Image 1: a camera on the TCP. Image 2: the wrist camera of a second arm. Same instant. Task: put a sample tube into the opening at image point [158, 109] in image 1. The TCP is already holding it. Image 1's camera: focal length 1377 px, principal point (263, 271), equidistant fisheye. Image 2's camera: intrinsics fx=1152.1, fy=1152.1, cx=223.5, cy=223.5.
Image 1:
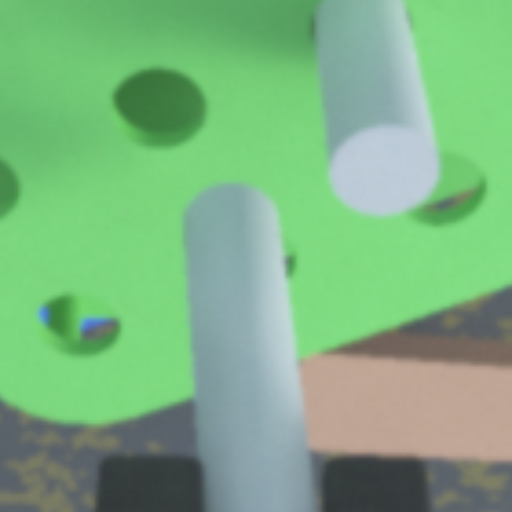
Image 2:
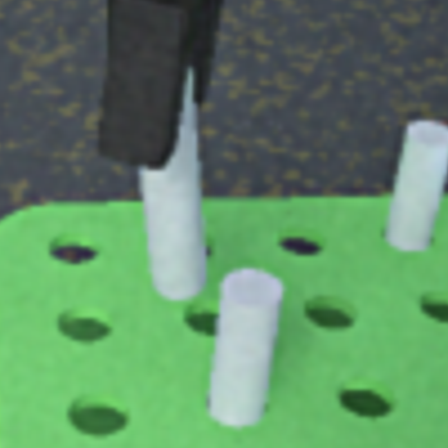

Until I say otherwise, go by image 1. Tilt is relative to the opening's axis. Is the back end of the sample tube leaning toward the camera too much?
No
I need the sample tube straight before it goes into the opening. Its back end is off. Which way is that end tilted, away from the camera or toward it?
Away from the camera.
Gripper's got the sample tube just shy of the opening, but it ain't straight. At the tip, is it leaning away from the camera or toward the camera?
Toward
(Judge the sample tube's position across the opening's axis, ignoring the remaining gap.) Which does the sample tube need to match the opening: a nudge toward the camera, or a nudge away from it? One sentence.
It needs a nudge toward the camera.
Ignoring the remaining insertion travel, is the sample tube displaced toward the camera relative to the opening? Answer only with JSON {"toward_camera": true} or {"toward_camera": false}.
{"toward_camera": false}
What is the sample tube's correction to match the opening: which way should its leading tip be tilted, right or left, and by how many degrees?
Right, 4 degrees
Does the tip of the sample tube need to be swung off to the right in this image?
Yes.
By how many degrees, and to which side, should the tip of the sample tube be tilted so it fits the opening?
4° to the right
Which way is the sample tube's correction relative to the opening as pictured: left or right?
Left
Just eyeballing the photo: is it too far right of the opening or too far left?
It's too far right.
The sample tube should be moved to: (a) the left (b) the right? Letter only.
a
